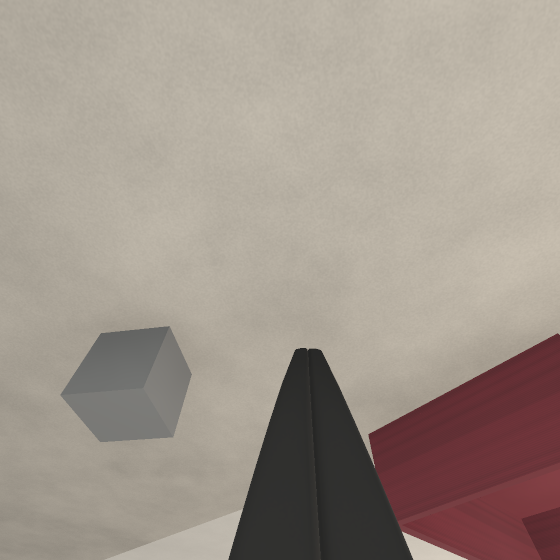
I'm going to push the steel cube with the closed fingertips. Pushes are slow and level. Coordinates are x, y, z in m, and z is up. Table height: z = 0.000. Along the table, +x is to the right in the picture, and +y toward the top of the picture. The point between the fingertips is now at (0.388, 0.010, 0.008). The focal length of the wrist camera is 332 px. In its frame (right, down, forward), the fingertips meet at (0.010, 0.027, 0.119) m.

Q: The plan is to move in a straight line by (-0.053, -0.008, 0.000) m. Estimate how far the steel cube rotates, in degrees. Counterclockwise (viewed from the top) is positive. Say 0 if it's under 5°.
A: 0
